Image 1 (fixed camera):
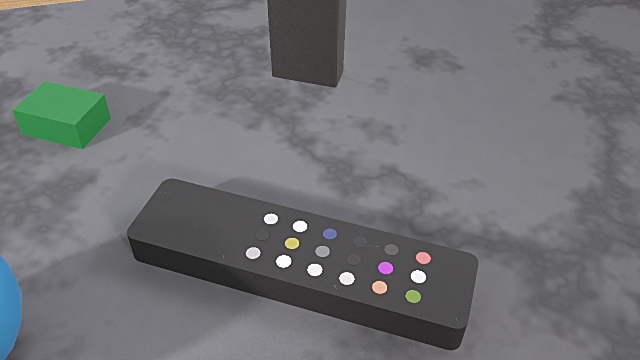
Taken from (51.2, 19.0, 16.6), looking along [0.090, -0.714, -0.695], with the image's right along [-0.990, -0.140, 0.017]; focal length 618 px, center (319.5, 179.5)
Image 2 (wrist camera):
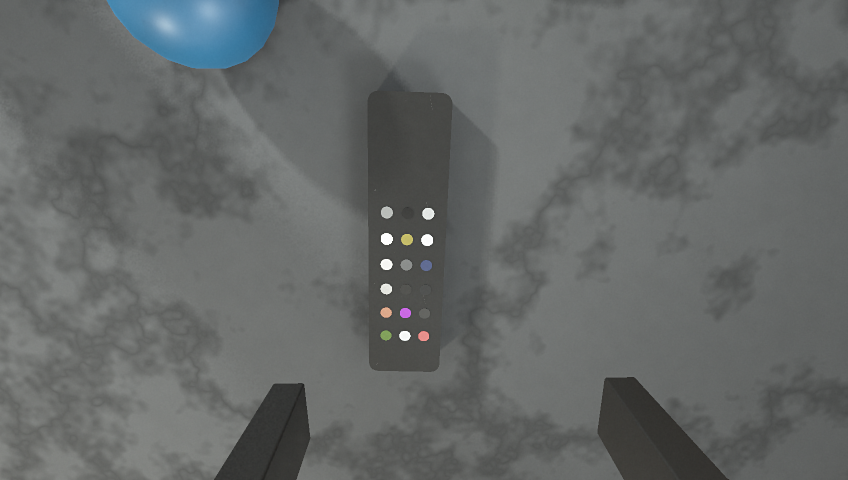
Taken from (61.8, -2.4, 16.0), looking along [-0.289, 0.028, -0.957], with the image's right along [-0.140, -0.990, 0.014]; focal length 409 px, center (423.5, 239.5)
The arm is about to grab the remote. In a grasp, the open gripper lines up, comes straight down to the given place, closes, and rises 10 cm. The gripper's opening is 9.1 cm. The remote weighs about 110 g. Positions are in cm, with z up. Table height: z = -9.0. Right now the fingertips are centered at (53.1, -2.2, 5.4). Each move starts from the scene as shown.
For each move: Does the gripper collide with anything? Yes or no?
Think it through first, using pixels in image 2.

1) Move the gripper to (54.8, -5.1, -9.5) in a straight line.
Path of the gripper's tip: (454, 409) to (476, 222)
Height above the table: 14.4 cm to -0.5 cm
After 13.0 cm, a finger hits the remote at (382, 254).
Answer: Yes

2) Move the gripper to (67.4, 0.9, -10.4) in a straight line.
Path of the gripper's tip: (454, 409) to (348, 24)
Height above the table: 14.4 cm to -1.4 cm
After 16.3 cm, a finger hits the ball at (242, 56).
Answer: Yes
